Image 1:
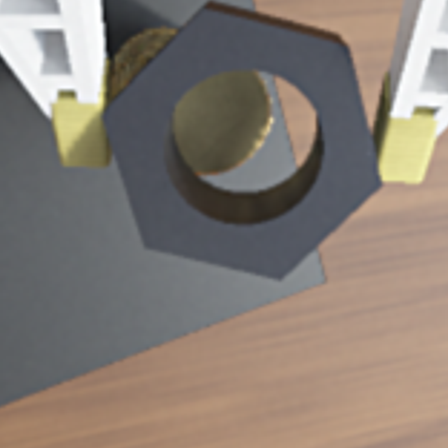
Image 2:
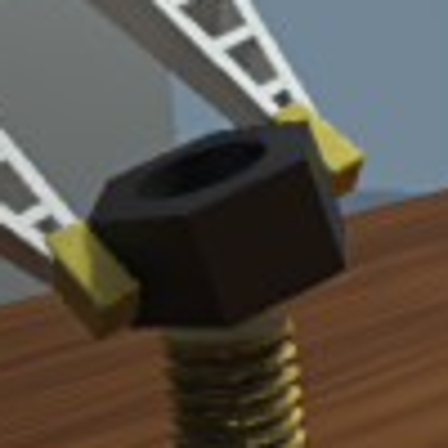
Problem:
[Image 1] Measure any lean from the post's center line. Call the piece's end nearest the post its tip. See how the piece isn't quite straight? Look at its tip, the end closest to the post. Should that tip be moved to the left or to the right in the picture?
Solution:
Left

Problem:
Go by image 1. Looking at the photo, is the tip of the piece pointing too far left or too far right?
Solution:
It's pointing too far right.

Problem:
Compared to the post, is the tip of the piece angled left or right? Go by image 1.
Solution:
Right.

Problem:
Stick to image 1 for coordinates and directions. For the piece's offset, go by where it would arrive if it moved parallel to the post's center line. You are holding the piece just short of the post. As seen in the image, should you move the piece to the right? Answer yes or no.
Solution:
No
